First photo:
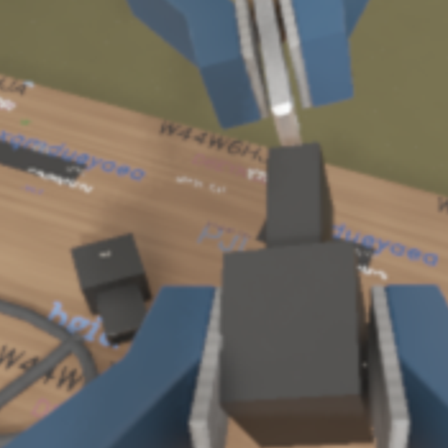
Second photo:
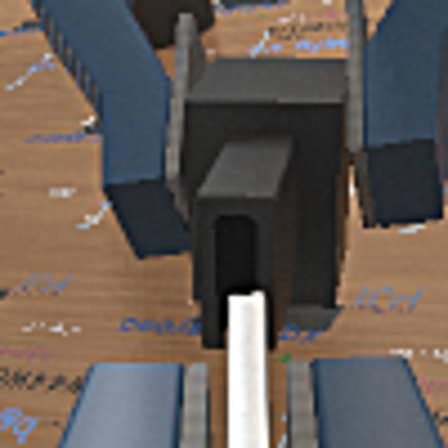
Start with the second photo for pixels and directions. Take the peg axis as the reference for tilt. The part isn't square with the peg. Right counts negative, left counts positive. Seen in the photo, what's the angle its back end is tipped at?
-9°
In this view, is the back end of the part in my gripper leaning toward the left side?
No
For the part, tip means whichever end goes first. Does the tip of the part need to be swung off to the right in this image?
Yes.
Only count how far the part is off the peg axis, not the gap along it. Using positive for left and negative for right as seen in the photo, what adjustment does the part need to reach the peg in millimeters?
-1.2 mm
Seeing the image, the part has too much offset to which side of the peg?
The left
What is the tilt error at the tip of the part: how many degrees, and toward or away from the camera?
5° toward the camera
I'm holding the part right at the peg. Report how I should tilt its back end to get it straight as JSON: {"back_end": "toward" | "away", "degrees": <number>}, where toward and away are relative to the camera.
{"back_end": "toward", "degrees": 5}
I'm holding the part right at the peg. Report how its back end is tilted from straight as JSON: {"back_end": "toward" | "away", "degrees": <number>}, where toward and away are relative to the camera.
{"back_end": "away", "degrees": 5}
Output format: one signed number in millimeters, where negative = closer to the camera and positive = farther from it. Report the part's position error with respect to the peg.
-1.5
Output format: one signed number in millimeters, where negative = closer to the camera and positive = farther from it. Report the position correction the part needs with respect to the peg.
1.5
